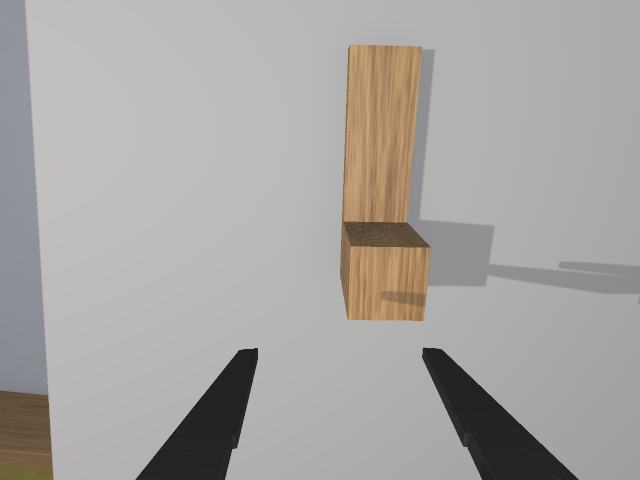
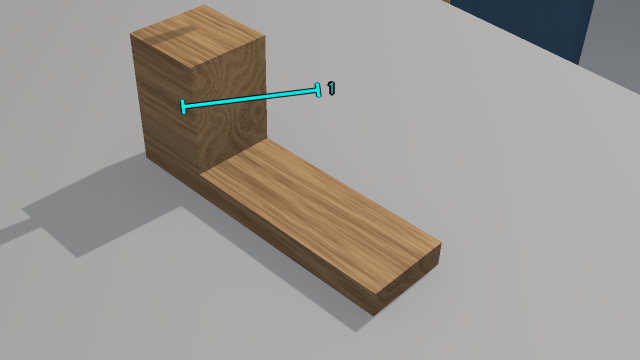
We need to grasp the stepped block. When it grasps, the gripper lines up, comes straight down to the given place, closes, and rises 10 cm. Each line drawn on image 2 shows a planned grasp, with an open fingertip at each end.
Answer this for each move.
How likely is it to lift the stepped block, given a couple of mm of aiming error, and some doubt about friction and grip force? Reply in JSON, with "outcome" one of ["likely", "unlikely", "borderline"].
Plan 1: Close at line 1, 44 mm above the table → {"outcome": "unlikely"}
